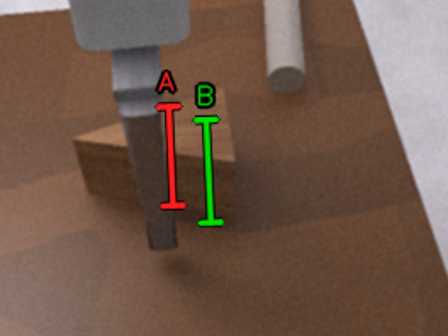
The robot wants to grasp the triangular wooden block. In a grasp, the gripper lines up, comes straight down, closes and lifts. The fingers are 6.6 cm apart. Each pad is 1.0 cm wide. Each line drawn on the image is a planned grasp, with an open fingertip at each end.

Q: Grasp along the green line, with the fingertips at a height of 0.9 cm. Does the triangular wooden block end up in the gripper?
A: Yes.
